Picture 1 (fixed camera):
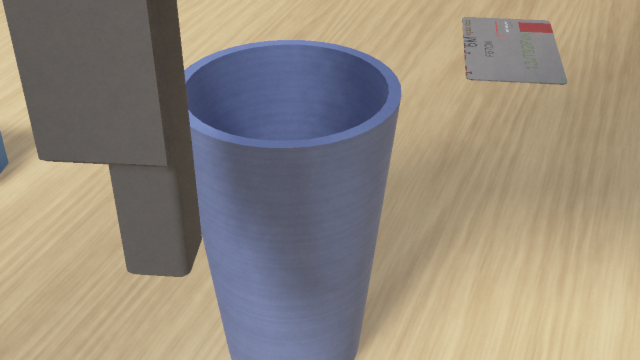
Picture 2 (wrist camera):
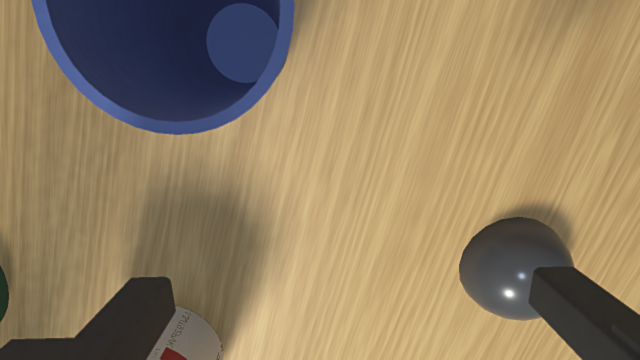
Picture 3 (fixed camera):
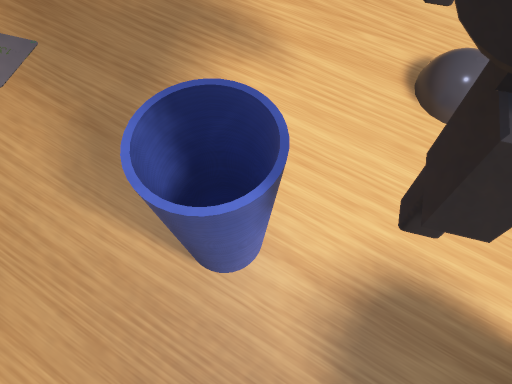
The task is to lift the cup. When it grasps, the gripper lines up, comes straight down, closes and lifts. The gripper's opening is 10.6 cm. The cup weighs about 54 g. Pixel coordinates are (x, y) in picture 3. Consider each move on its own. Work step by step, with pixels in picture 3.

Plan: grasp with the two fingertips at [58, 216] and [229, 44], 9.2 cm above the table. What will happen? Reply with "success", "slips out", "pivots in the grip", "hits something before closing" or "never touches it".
Way in: clear.
The fingers overlap it by 0.6 cm from their tips.
They meet a corner or a slope.
That's too steep for friction to hold.
Answer: slips out

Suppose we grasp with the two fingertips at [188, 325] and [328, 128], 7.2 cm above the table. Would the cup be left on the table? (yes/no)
Way in: clear.
The fingers overlap it by 2.6 cm from their tips.
They only catch its edge, so the first finger pushes it aside.
Answer: yes

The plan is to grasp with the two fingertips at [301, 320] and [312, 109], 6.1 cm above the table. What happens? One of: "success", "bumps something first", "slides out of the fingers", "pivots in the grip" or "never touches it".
Way in: clear.
Between the pads: nothing. They close 0.4 cm to the side of it.
Answer: never touches it

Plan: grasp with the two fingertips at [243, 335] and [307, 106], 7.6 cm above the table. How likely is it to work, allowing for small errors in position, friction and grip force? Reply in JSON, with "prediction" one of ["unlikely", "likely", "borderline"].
Way in: clear.
The fingers overlap it by 2.1 cm from their tips.
They only catch its edge, so the first finger pushes it aside.
Answer: {"prediction": "unlikely"}

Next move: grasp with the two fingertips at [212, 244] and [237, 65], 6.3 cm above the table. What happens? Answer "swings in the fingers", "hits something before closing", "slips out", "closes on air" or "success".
Way in: a finger hits the cup at [184, 212].
Answer: hits something before closing
